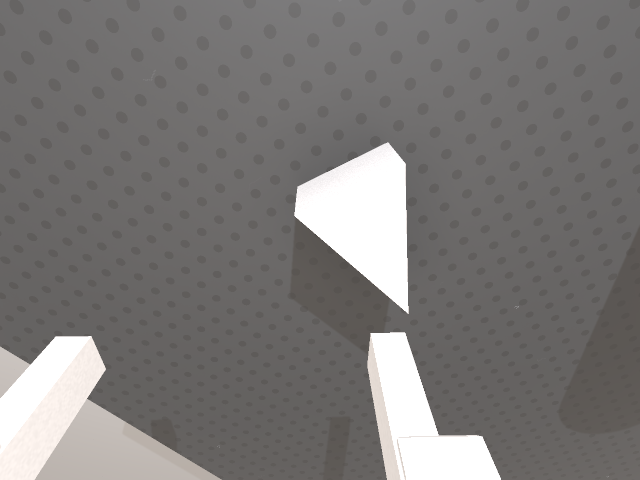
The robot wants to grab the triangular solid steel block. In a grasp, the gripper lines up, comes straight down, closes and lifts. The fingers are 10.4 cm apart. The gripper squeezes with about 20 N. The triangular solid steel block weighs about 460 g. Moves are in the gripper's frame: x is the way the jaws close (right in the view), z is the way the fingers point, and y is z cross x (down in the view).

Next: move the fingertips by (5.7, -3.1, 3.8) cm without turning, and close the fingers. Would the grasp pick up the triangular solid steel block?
Yes.
